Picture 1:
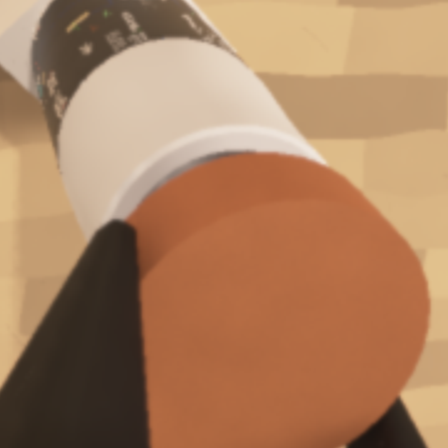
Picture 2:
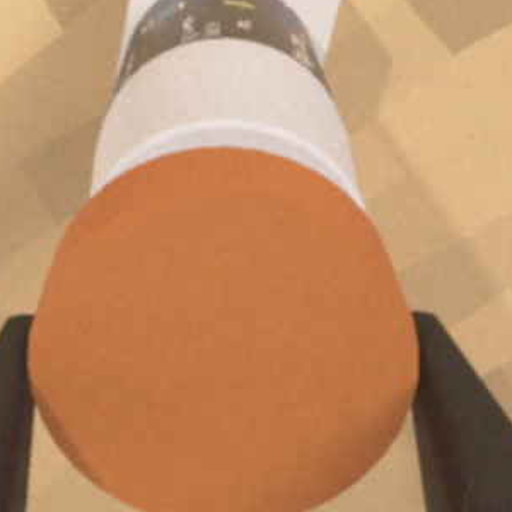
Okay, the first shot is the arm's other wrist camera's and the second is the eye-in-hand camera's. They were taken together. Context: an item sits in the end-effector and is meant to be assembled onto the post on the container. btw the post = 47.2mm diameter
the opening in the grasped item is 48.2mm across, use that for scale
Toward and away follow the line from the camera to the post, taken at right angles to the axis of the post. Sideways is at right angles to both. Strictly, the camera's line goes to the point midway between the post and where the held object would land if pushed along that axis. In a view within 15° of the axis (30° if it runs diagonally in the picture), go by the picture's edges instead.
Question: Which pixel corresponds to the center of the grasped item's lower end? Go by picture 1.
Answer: (243,290)
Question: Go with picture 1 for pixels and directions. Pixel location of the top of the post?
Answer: (226,247)
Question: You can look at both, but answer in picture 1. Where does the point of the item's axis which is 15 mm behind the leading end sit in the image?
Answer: (272,344)
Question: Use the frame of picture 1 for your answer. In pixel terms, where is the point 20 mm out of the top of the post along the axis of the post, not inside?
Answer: (261,309)
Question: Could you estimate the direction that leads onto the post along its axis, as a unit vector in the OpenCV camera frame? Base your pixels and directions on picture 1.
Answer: [-0.25, -0.43, 0.87]
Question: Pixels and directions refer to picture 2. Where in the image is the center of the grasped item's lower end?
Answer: (220,309)
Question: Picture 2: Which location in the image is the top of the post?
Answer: (224,261)
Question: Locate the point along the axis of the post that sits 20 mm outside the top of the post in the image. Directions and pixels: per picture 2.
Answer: (226,325)
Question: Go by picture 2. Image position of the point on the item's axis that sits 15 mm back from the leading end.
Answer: (221,364)
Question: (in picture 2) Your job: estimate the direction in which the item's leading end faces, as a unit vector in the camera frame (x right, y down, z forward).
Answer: [0.05, -0.36, 0.93]
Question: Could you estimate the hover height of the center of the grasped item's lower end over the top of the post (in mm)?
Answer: 14 mm
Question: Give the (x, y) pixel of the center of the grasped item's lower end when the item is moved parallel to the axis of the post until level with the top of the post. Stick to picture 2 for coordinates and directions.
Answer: (219,266)
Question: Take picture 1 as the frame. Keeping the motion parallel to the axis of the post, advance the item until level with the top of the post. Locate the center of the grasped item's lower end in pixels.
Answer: (219,248)
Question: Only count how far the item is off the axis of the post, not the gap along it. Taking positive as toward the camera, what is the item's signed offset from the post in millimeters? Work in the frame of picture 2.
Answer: -1 mm
